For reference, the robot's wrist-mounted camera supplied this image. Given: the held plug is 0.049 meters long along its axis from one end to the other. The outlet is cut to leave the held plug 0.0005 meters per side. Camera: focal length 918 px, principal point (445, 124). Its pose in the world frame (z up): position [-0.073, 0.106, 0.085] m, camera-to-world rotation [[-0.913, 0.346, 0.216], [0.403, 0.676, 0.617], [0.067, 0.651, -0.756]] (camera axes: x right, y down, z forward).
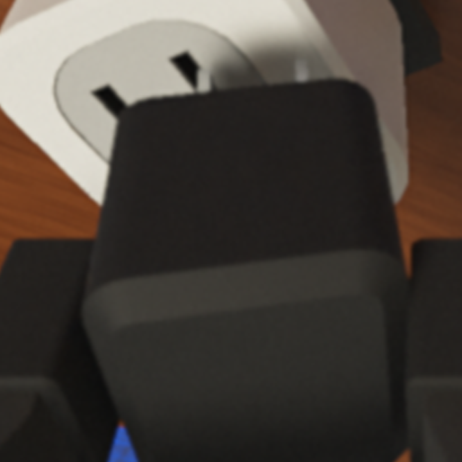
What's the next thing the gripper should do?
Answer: Swing the held plug's rear end 5 degrees left and 4 degrees farther from the camera, pivoting on its leading end. Twist it 24 degrees counterclockwise, as seen from its rear end. Shift the held plug 11.2 mm left and 5.6 mm farther from the camera. Then slide it straight in.
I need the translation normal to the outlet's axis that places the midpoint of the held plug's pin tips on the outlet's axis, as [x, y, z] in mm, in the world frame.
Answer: [12.2, -3.0, 0.0]
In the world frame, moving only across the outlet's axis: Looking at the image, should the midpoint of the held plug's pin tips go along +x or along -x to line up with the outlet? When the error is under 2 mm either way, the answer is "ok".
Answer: +x
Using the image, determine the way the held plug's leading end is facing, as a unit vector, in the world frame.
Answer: [0.11, 0.00, -0.99]
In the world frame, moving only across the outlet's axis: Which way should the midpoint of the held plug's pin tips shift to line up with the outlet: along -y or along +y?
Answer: -y
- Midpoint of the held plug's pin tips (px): (260, 110)
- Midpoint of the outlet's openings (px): (176, 116)
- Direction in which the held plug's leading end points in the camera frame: [-0.17, -0.61, 0.77]
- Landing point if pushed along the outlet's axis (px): (262, 101)
